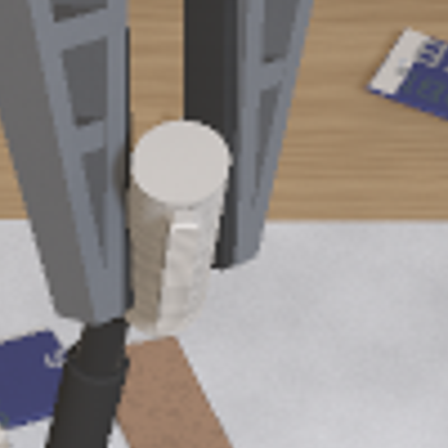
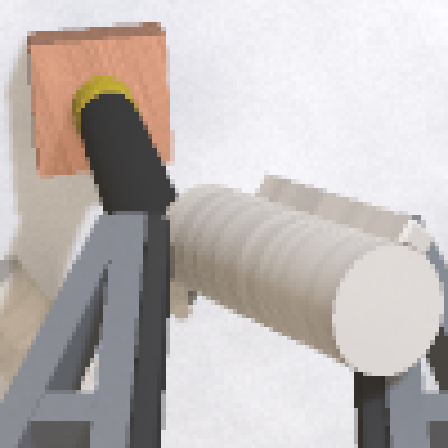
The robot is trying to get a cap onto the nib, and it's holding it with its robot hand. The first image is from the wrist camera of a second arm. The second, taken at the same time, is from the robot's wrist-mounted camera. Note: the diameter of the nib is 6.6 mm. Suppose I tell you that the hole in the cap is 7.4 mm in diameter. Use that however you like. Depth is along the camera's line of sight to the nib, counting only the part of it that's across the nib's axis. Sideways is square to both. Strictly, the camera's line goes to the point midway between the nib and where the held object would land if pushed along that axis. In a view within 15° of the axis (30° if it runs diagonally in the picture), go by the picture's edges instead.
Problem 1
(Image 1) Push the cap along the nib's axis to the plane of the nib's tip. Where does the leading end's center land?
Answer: (156, 317)
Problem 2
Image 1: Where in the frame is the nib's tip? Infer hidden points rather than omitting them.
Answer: (119, 272)
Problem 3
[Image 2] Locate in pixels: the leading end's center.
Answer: (205, 236)
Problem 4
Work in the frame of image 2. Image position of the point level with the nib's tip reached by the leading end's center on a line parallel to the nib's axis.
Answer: (200, 225)
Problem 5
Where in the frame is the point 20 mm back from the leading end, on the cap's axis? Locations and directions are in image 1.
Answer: (172, 221)
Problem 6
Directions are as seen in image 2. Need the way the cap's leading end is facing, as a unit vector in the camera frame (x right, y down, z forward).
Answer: [-0.48, -0.03, 0.87]
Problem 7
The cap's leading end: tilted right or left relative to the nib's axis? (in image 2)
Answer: left
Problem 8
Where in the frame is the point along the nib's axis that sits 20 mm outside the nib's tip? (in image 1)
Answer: (148, 156)
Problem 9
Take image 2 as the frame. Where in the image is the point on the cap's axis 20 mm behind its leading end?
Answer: (307, 278)
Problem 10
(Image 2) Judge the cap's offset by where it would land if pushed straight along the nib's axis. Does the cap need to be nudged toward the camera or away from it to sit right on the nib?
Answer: Away from it
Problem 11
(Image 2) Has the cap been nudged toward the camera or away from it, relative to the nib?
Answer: Toward it
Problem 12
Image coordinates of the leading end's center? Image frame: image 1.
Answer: (161, 299)
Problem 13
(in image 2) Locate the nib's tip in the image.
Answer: (182, 310)
